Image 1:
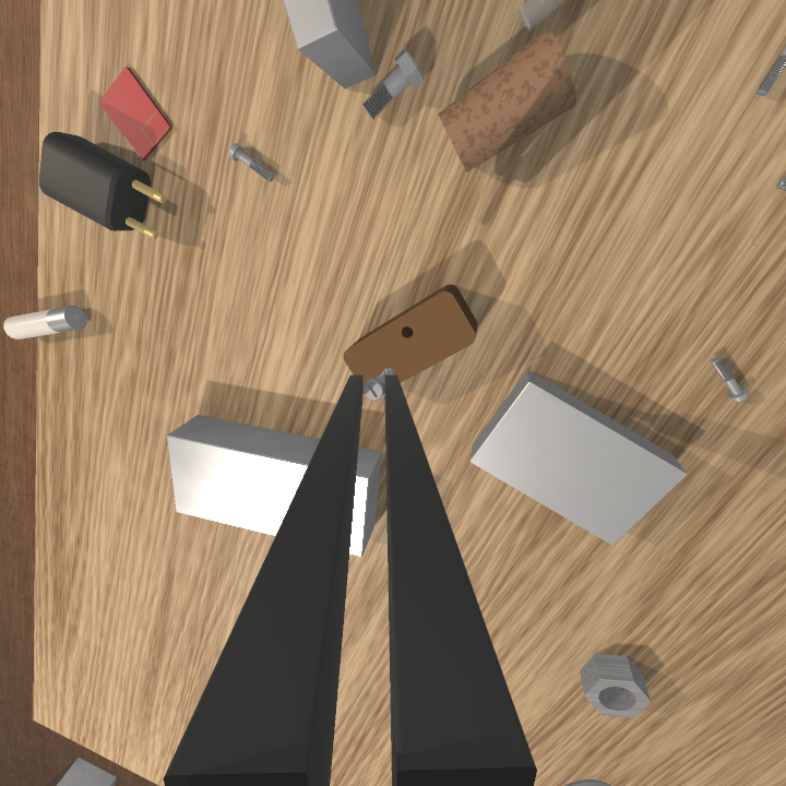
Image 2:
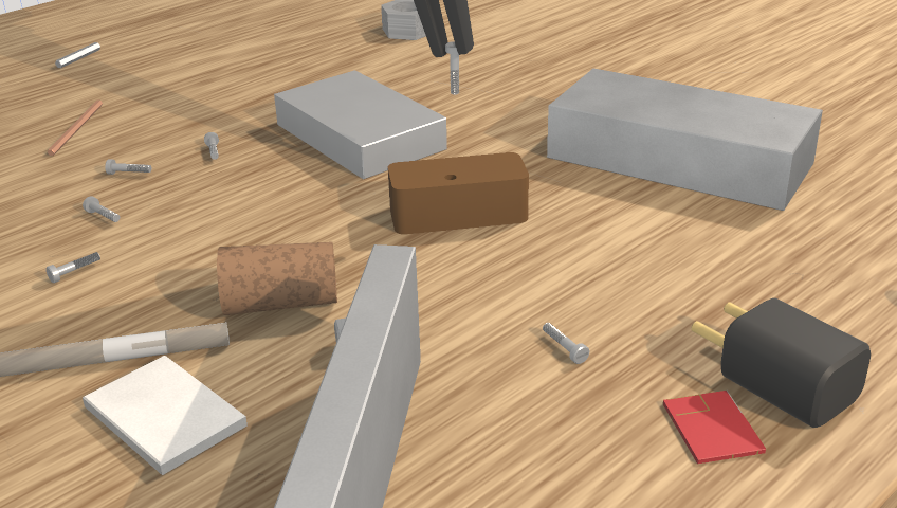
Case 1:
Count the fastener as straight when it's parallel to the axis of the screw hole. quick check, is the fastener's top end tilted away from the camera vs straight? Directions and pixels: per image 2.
no
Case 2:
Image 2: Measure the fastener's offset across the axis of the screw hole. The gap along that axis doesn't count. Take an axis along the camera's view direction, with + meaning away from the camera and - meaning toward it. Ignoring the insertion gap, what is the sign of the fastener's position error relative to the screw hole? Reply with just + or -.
+
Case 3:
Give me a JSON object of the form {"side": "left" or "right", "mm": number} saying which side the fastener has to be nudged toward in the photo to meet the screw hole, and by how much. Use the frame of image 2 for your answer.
{"side": "left", "mm": 2.8}
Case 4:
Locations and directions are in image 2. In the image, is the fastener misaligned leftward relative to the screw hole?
No
